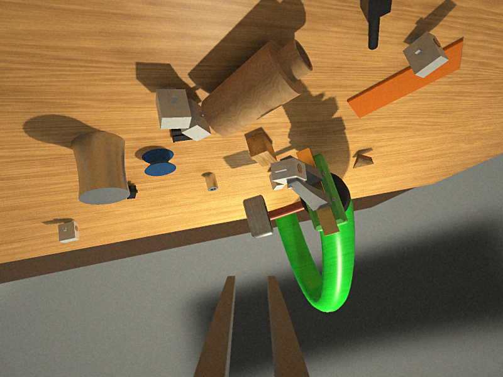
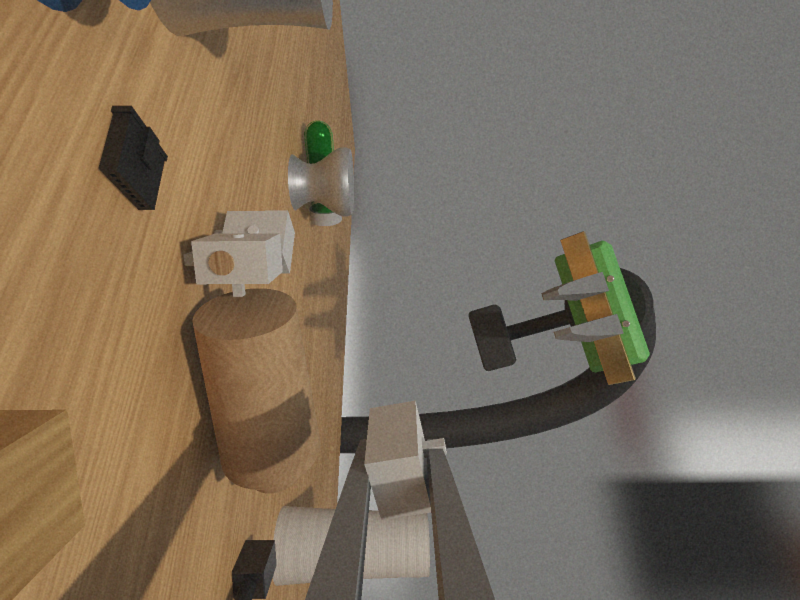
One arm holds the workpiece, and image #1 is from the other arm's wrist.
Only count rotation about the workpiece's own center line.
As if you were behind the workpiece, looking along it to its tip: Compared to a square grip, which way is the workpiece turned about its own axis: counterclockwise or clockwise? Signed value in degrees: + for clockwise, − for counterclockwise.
-12

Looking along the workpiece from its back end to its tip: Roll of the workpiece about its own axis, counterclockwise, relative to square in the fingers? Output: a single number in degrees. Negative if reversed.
12

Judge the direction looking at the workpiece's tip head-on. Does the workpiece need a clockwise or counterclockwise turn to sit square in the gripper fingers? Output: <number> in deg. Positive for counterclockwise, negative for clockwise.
12
